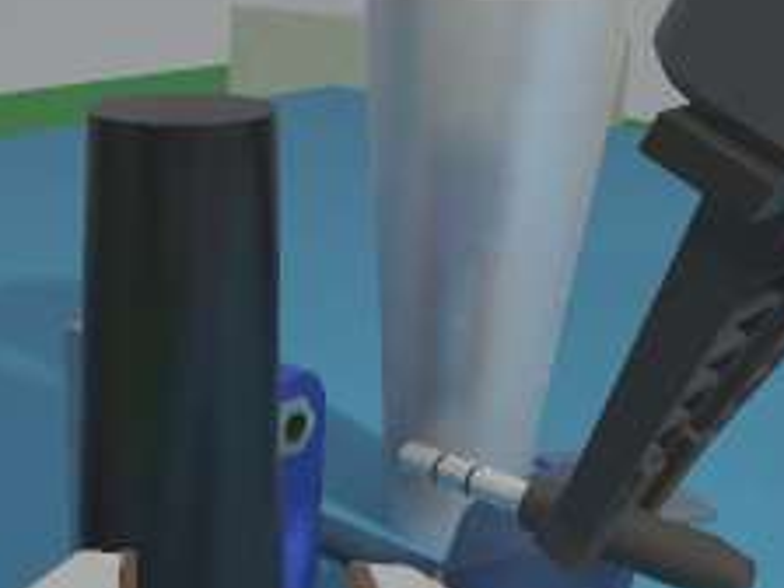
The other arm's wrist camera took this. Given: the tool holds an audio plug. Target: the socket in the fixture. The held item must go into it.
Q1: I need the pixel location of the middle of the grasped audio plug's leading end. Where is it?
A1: (404, 455)

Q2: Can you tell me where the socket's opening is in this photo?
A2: (294, 428)

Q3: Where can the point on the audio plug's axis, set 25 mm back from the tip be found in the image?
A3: (511, 494)

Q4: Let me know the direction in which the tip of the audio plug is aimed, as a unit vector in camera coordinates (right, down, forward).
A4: [-0.66, -0.26, 0.71]

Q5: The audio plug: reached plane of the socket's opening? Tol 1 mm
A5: No

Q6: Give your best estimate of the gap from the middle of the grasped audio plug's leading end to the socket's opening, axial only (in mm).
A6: 33.4

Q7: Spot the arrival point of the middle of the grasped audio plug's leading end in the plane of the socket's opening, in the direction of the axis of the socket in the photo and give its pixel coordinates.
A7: (280, 409)

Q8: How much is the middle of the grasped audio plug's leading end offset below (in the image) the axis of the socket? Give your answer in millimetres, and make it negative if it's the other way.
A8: -2.7

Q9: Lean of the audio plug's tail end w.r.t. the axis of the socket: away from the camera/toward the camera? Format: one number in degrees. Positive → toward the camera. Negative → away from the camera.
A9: 2

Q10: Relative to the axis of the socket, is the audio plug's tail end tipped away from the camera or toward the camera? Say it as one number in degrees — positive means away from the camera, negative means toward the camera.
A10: -2

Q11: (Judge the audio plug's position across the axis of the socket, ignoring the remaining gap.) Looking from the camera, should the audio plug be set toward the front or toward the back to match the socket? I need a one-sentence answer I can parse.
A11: It should be set toward the back.
